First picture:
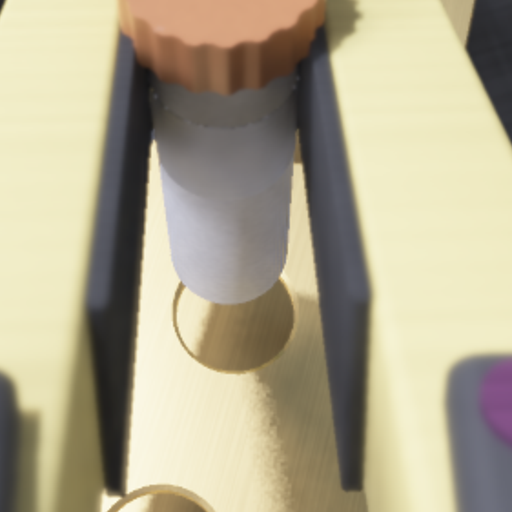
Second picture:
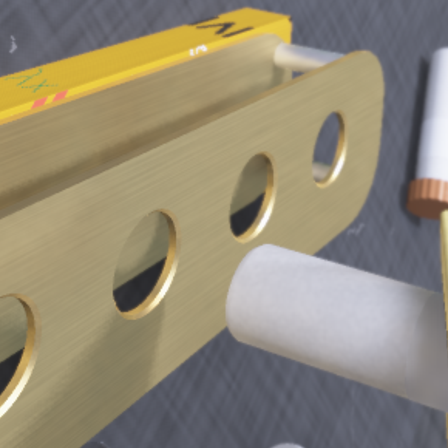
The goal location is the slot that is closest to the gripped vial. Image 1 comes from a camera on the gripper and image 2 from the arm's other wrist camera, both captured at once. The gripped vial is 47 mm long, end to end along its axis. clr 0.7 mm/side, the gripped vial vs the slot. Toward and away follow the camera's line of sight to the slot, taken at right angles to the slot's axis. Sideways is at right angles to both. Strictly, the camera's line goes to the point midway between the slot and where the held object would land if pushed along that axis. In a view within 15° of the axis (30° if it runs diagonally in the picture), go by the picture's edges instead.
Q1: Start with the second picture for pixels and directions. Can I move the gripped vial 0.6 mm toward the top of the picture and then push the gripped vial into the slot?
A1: Not yet. That move goes the wrong way. Move the gripped vial 0.6 mm toward the bottom of the picture. Then push it straight in.
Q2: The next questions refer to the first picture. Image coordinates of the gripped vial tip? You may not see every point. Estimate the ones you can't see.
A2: x=229, y=251
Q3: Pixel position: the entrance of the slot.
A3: x=235, y=310
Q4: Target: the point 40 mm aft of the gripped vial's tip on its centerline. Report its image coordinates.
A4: x=221, y=17
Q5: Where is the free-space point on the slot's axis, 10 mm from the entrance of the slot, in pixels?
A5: x=234, y=273
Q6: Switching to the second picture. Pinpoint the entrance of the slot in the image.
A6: x=148, y=263
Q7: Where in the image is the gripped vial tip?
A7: x=249, y=290
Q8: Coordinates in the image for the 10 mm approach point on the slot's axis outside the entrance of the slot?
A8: x=215, y=284
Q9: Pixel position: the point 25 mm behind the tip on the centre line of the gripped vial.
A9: x=442, y=350
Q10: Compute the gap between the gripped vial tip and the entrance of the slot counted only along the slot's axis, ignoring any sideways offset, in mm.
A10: 14.7 mm
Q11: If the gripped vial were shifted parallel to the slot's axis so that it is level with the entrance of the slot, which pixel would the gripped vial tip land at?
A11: x=149, y=258
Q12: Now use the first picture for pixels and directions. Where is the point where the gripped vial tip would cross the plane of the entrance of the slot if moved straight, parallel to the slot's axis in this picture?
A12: x=230, y=307
